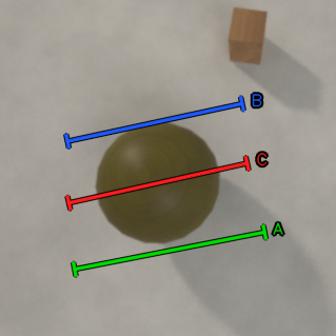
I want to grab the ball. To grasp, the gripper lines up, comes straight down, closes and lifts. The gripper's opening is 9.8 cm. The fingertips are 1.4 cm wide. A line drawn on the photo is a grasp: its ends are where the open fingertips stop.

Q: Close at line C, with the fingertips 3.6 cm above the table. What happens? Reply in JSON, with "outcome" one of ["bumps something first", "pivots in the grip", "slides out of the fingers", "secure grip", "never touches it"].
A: {"outcome": "secure grip"}
